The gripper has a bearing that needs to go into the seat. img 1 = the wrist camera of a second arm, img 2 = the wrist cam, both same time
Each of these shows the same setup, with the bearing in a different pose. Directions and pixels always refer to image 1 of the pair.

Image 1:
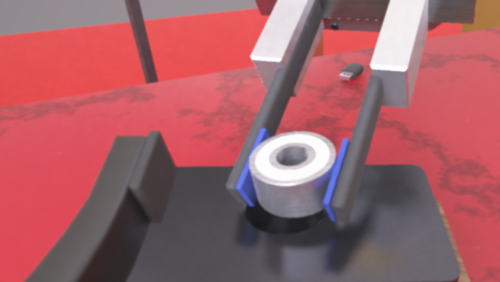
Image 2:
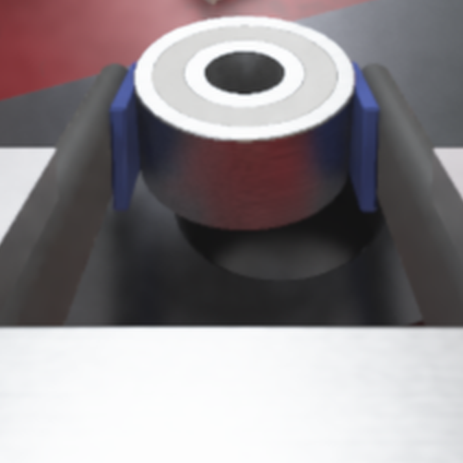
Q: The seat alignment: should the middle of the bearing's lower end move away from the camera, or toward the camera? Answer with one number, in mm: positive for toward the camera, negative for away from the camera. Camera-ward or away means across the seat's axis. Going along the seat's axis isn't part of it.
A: -2

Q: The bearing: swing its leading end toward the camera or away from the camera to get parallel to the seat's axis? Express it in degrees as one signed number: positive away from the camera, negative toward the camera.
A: -4.9

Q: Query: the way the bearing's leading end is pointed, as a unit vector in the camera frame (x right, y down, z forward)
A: [0.08, 0.76, 0.65]

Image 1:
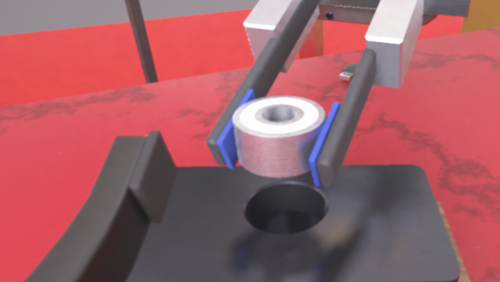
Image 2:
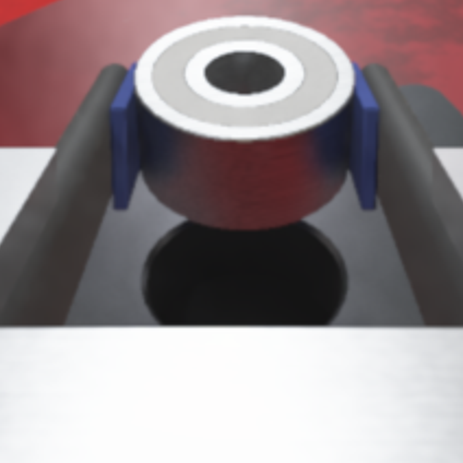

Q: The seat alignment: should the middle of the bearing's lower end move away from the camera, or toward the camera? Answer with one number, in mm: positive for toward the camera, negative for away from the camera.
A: 0

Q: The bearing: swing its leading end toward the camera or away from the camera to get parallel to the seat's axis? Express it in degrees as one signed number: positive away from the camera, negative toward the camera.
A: 0.0

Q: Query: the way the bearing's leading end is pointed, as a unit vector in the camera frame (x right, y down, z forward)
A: [-0.01, 0.82, 0.58]

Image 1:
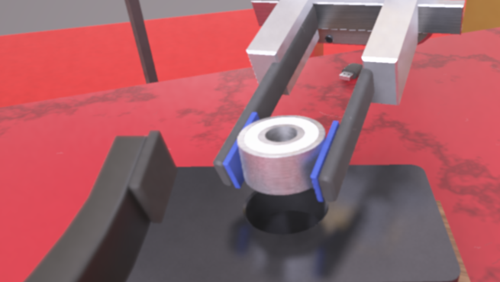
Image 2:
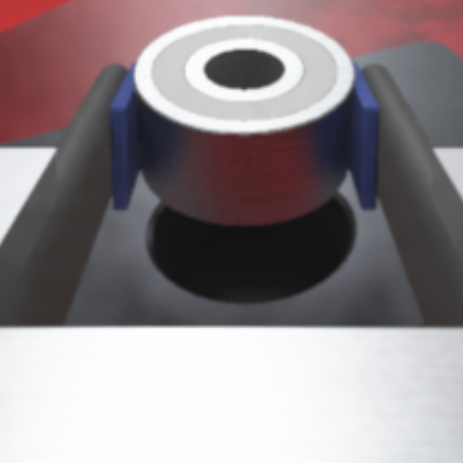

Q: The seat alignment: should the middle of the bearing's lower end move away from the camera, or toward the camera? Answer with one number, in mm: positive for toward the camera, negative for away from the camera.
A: 2

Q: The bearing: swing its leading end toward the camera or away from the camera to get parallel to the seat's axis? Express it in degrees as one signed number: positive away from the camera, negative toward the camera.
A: 1.3

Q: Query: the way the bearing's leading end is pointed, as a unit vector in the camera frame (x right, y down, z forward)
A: [0.04, 0.83, 0.56]

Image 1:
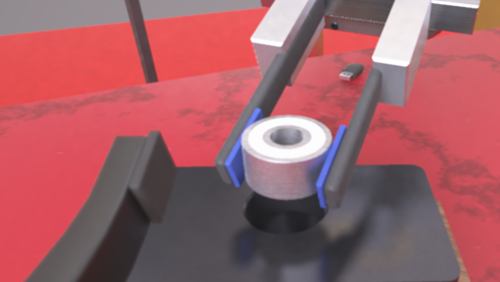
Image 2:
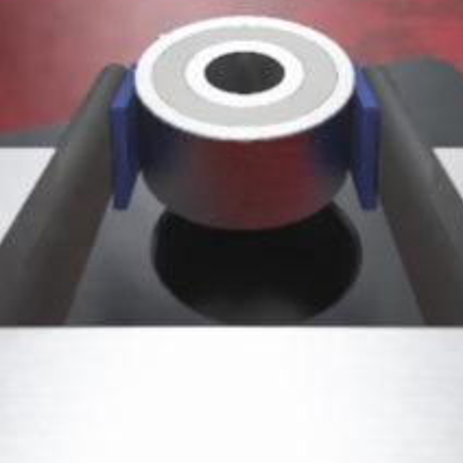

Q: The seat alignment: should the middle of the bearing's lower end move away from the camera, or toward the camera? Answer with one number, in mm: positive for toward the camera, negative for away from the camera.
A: -2

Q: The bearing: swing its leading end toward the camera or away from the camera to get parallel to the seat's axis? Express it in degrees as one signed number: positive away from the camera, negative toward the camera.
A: -2.2

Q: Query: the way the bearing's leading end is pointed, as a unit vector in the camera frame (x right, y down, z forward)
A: [-0.04, 0.80, 0.60]
